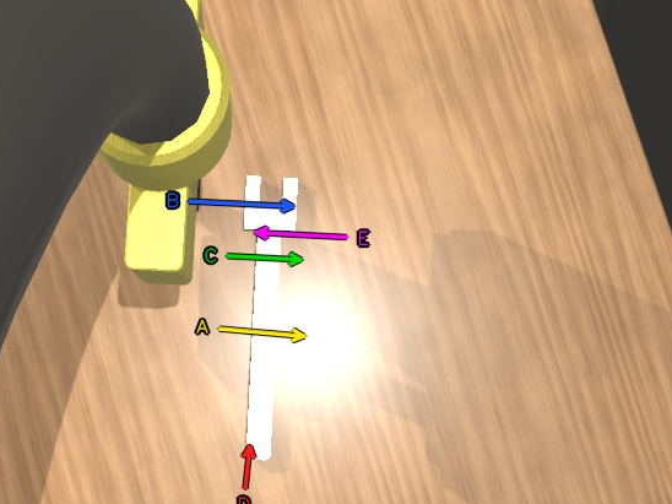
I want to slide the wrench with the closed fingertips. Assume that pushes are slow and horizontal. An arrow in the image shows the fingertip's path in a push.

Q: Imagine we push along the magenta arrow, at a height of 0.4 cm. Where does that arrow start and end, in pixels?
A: From (345, 237) to (256, 232)

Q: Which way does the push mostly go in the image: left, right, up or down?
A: left

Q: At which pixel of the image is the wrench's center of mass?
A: (265, 303)

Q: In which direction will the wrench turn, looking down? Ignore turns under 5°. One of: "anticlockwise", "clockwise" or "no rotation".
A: anticlockwise
